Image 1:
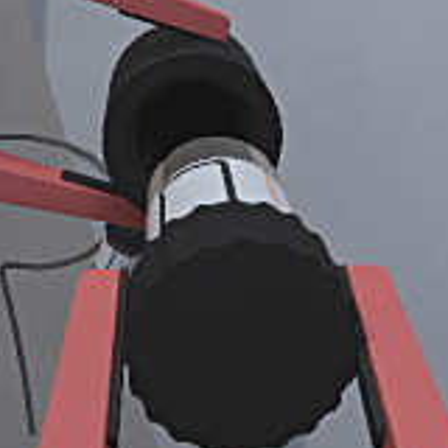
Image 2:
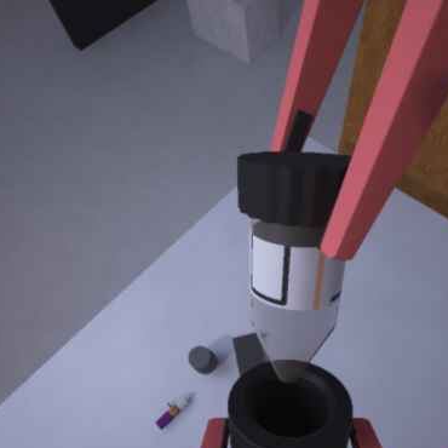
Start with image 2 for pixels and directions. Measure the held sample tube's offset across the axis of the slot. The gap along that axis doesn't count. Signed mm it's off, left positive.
1 mm

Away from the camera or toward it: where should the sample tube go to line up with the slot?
Toward it

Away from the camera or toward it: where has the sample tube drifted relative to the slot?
Away from it

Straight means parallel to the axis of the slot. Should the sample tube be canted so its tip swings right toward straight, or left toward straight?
Right

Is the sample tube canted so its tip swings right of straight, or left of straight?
Left

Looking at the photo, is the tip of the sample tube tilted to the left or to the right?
To the left.
